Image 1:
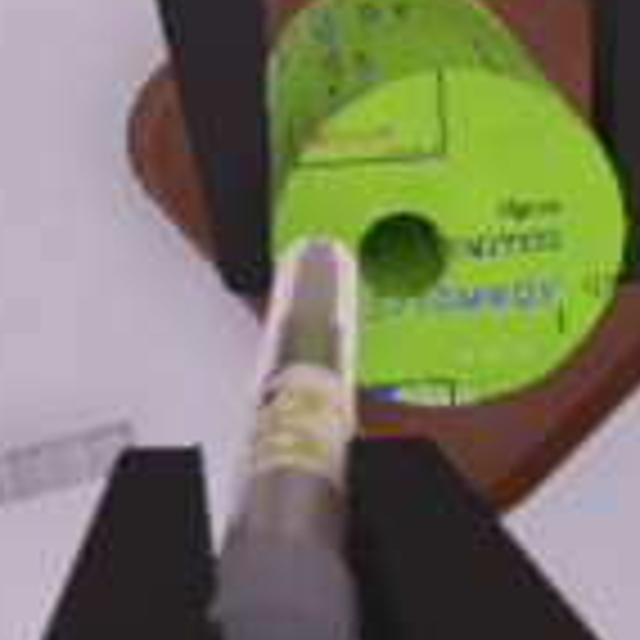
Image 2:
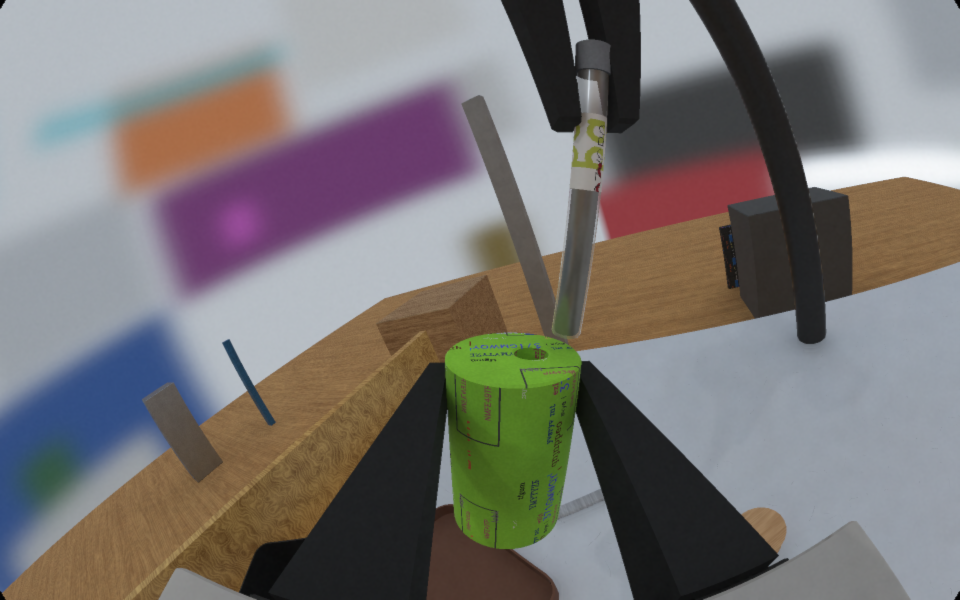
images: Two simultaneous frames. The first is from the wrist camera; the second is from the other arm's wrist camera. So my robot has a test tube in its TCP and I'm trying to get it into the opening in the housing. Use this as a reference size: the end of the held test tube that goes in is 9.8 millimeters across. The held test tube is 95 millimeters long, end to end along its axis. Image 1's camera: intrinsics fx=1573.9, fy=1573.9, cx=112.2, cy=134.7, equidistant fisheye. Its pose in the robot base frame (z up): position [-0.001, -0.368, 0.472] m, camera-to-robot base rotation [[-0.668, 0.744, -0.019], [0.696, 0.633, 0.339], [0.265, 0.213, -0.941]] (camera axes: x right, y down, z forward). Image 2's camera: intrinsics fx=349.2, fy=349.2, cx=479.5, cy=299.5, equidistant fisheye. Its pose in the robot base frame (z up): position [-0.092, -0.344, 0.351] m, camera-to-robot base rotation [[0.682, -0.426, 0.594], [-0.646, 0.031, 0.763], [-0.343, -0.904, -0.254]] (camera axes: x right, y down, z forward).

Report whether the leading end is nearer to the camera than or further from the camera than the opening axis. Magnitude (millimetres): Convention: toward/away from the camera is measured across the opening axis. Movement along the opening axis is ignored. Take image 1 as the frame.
nearer, 3.4 mm
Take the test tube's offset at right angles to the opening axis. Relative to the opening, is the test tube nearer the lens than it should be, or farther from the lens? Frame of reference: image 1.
Nearer
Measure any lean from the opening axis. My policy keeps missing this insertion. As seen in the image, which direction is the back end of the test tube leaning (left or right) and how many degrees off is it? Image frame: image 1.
Left, 4 degrees
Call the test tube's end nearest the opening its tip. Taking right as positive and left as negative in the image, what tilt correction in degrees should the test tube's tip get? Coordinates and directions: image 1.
-4°
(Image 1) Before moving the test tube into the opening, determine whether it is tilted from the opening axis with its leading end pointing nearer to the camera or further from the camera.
further
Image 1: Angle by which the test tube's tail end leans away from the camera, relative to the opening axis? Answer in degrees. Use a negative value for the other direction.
-5
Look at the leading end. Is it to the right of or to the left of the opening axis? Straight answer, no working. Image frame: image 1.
left
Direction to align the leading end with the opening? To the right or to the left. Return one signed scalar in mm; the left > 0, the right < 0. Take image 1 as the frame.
-10.7
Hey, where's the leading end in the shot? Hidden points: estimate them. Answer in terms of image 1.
(317, 270)
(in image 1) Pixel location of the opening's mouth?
(402, 258)
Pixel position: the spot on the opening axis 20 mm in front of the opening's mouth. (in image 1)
(419, 316)
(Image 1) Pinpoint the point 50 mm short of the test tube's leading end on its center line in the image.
(299, 425)
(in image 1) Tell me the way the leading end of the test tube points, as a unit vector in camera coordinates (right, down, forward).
[0.16, -0.20, 0.97]
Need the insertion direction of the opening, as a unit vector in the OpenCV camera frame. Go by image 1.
[0.07, -0.27, 0.96]
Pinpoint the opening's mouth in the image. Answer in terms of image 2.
(531, 352)
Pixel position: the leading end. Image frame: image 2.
(565, 333)
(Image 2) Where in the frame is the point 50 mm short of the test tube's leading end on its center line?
(586, 180)
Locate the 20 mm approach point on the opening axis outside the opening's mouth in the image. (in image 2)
(533, 294)
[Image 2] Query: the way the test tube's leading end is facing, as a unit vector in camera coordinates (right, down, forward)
[-0.07, 0.95, 0.30]
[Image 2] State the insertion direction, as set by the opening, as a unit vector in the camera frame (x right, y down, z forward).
[0.01, 0.97, 0.24]
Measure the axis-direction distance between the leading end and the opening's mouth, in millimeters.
6.9 mm
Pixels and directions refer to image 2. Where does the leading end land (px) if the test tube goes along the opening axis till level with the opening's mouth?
(564, 352)
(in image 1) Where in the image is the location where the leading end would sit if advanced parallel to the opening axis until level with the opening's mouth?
(314, 251)
